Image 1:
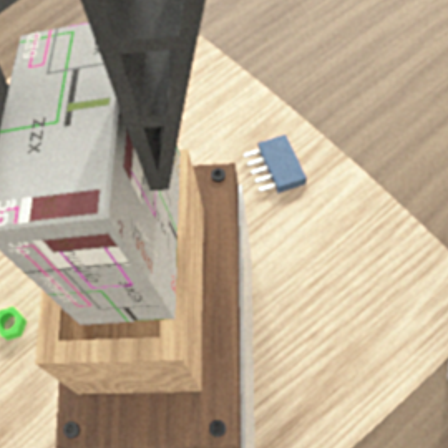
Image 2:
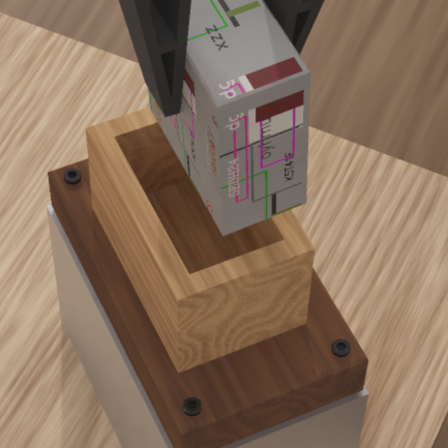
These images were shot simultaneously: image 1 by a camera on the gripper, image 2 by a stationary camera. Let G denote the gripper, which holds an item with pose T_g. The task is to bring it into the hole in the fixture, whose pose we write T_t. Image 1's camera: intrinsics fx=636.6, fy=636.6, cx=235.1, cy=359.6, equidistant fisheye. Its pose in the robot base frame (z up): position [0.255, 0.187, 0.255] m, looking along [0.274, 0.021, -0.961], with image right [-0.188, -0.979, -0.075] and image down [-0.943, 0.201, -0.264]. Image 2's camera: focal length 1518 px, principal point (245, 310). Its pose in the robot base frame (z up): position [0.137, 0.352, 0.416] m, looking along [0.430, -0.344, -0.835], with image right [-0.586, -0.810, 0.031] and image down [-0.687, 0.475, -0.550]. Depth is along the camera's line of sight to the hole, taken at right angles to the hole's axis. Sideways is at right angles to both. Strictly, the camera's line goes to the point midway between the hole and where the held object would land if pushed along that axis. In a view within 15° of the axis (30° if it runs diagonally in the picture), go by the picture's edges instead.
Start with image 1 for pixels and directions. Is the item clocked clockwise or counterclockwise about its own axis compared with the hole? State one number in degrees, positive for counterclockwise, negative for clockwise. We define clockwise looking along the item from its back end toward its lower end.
0
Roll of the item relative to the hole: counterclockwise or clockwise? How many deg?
0°
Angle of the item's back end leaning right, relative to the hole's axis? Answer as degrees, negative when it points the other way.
-3
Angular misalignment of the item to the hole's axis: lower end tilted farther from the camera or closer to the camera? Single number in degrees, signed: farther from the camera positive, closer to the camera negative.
-1
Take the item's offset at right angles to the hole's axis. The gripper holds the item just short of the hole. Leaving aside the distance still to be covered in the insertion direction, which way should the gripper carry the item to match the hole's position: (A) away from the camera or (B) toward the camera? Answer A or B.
A
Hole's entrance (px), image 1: (113, 250)
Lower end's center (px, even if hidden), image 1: (132, 235)
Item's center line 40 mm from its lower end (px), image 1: (73, 139)
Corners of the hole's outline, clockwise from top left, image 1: (74, 175), (166, 167), (159, 337), (57, 341)
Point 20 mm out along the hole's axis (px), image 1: (91, 212)
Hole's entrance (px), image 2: (197, 187)
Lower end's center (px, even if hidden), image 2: (226, 156)
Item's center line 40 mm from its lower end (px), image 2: (221, 46)
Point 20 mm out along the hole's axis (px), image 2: (197, 135)
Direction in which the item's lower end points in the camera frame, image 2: [0.02, 0.53, 0.85]
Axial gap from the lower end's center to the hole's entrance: 10 mm
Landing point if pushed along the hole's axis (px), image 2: (225, 181)
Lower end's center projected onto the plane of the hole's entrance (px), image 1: (141, 252)
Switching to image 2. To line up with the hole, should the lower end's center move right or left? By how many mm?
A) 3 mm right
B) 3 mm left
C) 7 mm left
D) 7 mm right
C
